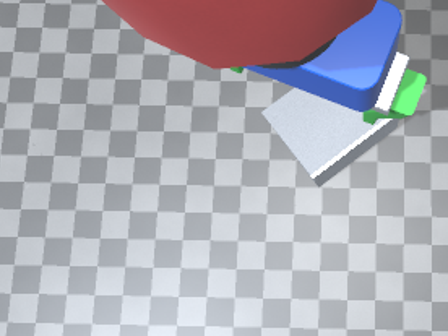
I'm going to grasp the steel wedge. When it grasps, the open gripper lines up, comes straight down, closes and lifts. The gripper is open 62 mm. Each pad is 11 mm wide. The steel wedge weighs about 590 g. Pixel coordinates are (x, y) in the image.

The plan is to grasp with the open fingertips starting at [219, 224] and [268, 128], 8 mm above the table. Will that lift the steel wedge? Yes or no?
No
